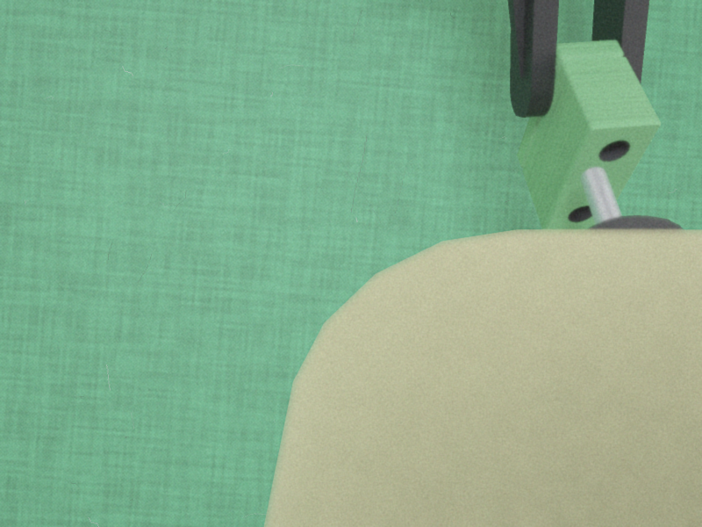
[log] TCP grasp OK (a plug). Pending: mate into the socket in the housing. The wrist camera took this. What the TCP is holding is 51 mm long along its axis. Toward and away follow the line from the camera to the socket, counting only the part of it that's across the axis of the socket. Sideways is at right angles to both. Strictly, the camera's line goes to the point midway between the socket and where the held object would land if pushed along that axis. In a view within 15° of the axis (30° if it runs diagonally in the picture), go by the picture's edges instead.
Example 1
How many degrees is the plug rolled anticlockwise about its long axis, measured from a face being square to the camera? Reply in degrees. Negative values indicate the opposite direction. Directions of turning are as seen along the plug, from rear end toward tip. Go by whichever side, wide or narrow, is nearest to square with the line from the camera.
-29.5

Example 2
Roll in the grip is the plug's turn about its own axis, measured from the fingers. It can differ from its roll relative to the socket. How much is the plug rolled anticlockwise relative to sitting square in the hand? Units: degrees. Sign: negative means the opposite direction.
-3.3

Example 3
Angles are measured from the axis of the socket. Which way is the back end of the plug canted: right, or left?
It's canted left.

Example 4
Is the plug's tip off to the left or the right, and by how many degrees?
The right, 2.6°

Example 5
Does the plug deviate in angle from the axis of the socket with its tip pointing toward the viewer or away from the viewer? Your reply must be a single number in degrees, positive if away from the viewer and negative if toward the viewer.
+8.1

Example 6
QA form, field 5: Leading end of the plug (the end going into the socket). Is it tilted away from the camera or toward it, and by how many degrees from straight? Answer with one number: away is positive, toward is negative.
8.1°

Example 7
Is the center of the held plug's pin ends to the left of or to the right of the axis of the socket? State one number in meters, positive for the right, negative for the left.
-0.006

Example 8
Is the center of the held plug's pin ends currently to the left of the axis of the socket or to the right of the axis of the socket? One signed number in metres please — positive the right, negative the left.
-0.006

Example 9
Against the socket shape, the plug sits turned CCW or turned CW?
CW

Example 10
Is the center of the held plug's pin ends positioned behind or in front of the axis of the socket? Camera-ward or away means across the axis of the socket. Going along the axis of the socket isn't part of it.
In front

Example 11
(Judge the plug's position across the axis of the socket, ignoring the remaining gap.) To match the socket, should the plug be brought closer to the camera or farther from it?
Farther

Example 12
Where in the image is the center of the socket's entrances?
(596, 184)

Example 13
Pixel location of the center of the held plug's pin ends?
(574, 211)

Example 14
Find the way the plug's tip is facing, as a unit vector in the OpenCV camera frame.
[0.00, -0.78, 0.63]

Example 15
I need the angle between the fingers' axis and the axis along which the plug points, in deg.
36.0

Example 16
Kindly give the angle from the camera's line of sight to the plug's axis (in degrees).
49.3

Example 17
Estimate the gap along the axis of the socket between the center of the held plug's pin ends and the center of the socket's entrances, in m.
0.006

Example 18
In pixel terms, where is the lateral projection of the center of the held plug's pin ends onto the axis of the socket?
(607, 209)

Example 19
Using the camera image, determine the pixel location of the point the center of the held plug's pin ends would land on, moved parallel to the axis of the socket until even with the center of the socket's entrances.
(565, 186)
